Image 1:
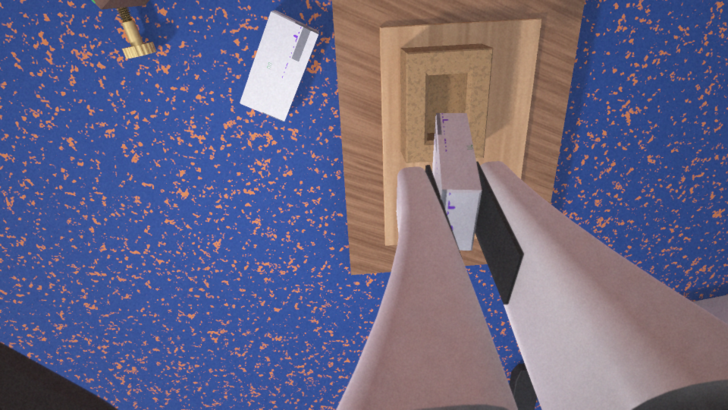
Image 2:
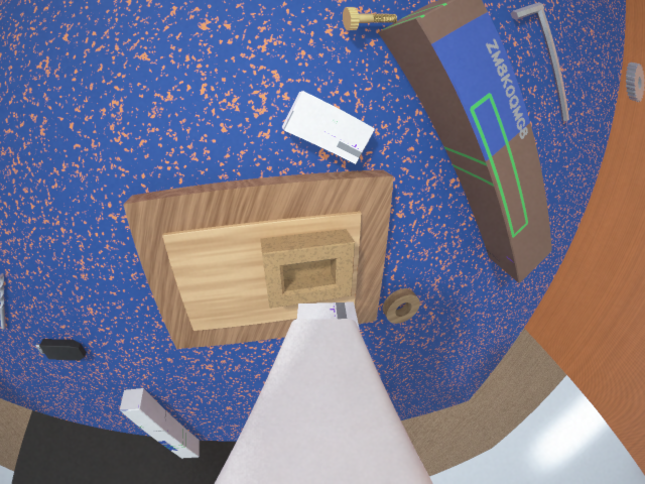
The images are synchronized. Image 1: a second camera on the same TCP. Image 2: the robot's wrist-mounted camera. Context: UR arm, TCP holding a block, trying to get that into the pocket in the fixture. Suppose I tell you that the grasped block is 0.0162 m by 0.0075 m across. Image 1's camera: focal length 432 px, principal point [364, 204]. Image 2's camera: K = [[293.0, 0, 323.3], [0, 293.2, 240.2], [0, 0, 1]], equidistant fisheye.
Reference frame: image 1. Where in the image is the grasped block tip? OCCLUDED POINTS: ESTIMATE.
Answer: [448, 140]

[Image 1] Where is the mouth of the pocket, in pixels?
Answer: [447, 108]

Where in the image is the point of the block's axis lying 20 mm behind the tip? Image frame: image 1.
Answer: [453, 186]

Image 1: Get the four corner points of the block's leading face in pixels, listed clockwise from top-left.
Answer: [437, 113], [464, 113], [458, 165], [434, 165]

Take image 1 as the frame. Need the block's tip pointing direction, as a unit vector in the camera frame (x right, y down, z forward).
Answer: [0.09, -0.63, 0.77]

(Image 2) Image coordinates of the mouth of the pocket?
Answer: [310, 277]

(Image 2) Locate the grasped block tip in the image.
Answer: [326, 312]

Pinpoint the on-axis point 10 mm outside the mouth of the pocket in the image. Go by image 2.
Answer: [316, 292]

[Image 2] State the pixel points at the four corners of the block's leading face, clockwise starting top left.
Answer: [300, 304], [351, 302], [351, 320], [301, 322]

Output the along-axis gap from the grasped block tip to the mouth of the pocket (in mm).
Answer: 28.1

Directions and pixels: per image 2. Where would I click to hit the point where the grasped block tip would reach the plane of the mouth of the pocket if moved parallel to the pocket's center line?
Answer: [308, 263]

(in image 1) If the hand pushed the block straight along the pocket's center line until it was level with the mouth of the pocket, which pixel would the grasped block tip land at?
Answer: [426, 112]

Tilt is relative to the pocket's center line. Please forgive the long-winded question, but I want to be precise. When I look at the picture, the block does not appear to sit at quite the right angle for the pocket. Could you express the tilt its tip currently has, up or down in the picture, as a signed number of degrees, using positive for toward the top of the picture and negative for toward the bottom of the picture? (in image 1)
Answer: +13°

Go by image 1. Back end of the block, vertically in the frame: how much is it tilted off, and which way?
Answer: 13°, down

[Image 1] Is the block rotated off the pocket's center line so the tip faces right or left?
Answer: Right

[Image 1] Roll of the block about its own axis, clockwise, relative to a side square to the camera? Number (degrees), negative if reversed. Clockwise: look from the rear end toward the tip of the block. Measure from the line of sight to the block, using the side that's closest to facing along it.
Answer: 10

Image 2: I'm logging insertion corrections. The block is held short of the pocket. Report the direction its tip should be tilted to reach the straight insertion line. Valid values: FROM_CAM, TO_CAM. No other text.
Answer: TO_CAM

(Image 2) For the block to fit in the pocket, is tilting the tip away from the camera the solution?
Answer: No
